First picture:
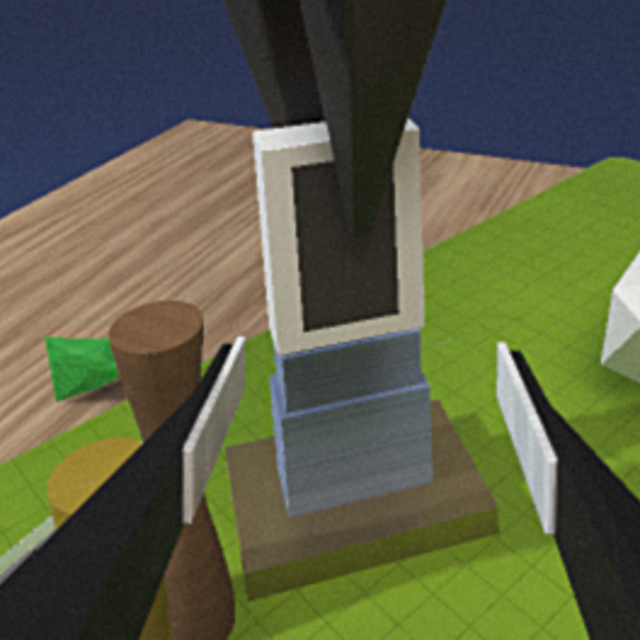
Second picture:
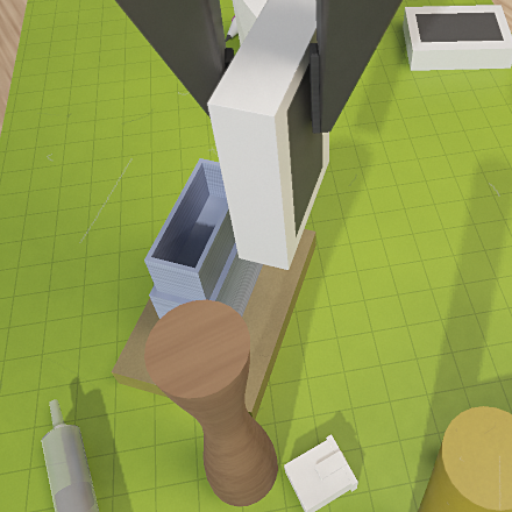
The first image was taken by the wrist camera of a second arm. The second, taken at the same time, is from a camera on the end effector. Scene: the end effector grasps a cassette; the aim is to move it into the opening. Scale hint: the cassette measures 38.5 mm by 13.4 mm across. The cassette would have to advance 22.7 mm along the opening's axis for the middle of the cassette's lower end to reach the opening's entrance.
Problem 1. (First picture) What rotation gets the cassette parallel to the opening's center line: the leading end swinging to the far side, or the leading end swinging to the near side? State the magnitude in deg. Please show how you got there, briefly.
Leading end at (346, 326)
30 mm back along its center line: (340, 221)
If it were straight, that would be at (340, 221)
The difference has a component of 0.0 px to the near side
At about 1.79 px/mm, that's 0.0 / 1.79 = 0.0 mm
Its tail end leans asin(0.0 / 30) = 0° that way
=> 0°
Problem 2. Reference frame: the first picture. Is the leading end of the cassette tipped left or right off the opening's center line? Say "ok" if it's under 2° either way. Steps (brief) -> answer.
Leading end at (346, 326)
30 mm back along its center line: (340, 221)
If it were straight, that would be at (340, 221)
The difference has a component of 0.1 px right
At about 3.98 px/mm, that's 0.1 / 3.98 = 0.0 mm
Its tail end leans asin(0.0 / 30) = 0° that way
=> ok
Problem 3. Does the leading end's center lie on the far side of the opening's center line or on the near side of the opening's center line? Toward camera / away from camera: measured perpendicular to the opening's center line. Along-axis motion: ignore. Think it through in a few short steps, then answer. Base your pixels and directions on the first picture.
The first picture: leading end at (346, 326), opening at (345, 328)
The second picture: leading end at (286, 206), opening at (198, 211)
Let g be the gap along the axis, d the offset away from the first picture's camera, and s the offset to the right in the first picture
s ≈ 0.4 mm
In the first picture it looks 0.6 mm out along the axis: 0.84 g + 0.55 d = 0.6
In the second picture it looks 23.2 mm across the axis (right is positive): -0.68 d + 0.73 s = 23.2
Solving: g = 22.8 mm, d = -33.7 mm
=> Near side
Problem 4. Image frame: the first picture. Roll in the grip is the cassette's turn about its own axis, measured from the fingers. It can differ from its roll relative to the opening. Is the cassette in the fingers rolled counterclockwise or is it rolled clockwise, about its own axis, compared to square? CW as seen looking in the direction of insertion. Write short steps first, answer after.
Across its leading end, its midline runs from (273, 340) to (416, 312)
Square in the fingers, that would run from (282, 354) to (404, 300)
So it's rolled about 21° clockwise
=> Clockwise
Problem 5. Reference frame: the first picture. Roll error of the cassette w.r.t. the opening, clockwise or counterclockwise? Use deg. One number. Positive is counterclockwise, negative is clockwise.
0
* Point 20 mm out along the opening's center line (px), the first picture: (342, 270)
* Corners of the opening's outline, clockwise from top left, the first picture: (278, 328), (399, 304), (413, 329), (286, 355)
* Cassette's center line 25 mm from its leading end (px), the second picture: (281, 144)
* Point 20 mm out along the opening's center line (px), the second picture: (188, 170)
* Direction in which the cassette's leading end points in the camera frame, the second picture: [0.00, 0.63, 0.77]
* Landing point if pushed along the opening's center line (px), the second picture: (290, 252)
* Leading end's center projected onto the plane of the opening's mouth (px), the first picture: (350, 400)
